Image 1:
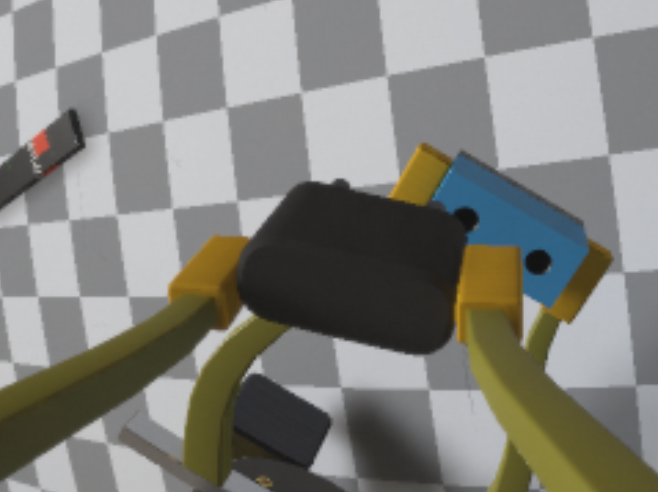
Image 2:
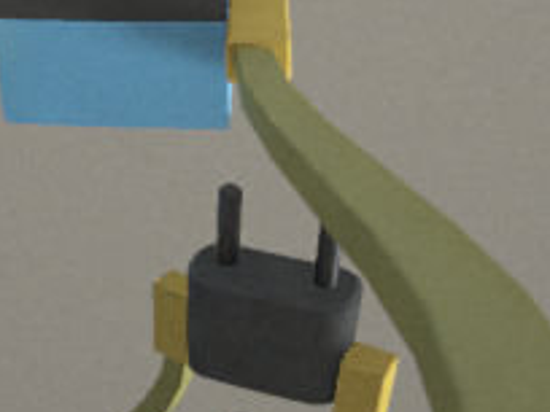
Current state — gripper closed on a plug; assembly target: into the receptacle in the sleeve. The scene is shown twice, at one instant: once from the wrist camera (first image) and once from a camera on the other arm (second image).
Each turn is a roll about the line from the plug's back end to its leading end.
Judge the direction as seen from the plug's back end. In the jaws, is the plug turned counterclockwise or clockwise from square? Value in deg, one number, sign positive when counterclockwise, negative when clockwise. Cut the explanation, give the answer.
-11.9

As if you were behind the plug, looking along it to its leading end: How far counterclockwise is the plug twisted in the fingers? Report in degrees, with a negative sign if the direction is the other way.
-11.9
